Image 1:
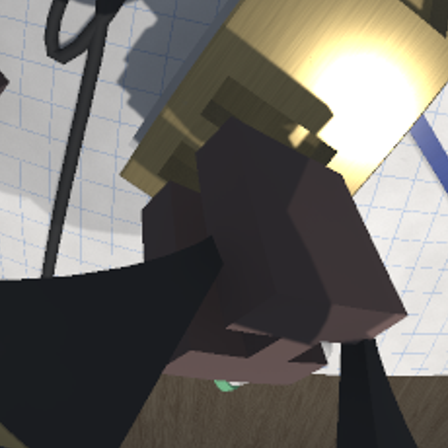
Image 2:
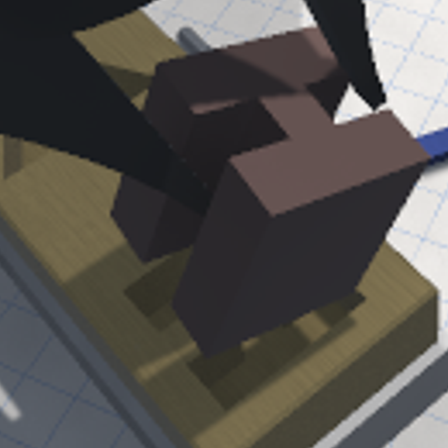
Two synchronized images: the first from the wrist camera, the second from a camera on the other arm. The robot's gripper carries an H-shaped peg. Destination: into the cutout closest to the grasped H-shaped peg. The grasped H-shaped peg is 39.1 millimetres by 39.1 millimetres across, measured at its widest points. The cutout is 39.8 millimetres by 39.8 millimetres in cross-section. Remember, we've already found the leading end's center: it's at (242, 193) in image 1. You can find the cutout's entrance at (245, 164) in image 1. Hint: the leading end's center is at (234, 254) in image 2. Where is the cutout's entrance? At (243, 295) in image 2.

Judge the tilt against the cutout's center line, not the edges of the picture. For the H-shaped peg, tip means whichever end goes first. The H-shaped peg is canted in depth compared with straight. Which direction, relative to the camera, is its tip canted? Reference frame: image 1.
Toward the camera
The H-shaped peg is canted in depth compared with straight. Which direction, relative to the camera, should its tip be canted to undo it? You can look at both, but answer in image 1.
Away from the camera
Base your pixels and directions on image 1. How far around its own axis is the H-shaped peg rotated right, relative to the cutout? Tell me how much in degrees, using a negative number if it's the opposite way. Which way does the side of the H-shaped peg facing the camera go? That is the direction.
+4
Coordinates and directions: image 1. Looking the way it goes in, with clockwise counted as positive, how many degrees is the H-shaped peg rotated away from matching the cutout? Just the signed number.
+4
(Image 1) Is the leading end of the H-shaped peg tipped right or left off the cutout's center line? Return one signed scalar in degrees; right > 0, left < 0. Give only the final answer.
-15
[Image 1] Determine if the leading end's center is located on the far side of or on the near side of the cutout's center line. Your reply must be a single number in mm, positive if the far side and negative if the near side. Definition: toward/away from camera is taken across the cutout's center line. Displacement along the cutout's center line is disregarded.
0
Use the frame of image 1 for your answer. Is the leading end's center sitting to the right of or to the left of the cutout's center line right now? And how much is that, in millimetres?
0 mm
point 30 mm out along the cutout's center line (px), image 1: (239, 218)
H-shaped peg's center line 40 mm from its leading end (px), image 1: (278, 328)
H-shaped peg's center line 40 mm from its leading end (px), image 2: (288, 130)
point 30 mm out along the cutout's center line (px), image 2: (226, 223)
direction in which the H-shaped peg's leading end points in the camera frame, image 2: [-0.36, 0.67, 0.65]
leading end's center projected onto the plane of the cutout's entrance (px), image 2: (244, 295)
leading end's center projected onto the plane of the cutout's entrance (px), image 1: (246, 165)
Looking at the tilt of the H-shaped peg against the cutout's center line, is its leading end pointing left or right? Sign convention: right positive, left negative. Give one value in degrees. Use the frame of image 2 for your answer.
-23
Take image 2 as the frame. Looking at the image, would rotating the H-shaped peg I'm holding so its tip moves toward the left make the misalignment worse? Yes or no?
Yes
